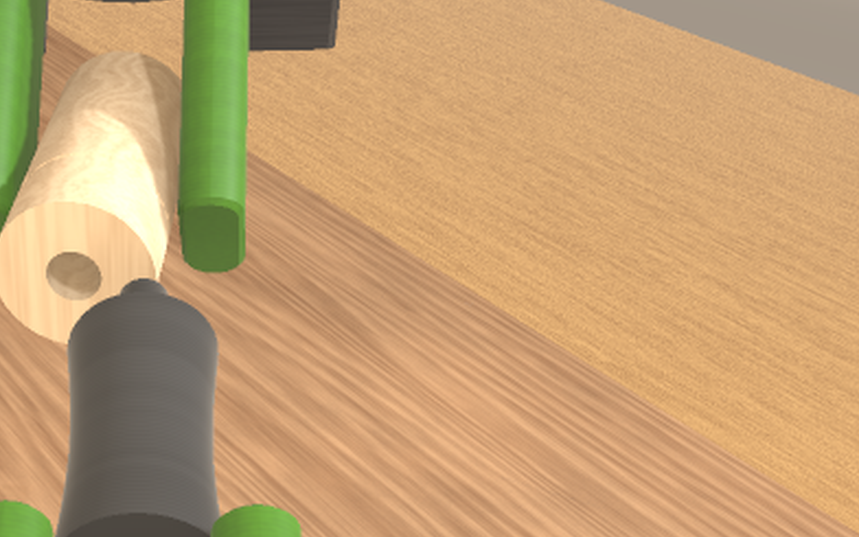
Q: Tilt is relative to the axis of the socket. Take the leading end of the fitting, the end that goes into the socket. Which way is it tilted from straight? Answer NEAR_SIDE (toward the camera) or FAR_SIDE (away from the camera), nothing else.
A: NEAR_SIDE

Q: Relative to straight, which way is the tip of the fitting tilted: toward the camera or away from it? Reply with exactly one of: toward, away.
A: toward

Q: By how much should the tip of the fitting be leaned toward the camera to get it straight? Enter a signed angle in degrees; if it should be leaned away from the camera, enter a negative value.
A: -1.8°

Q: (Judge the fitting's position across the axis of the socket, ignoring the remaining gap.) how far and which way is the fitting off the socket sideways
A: 7.7 mm right

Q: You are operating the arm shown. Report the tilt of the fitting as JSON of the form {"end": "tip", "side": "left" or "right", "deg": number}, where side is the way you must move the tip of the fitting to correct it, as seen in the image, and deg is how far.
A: {"end": "tip", "side": "right", "deg": 8.0}

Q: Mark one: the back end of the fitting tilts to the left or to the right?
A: right

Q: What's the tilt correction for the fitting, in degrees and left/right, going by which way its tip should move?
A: 8.0° right
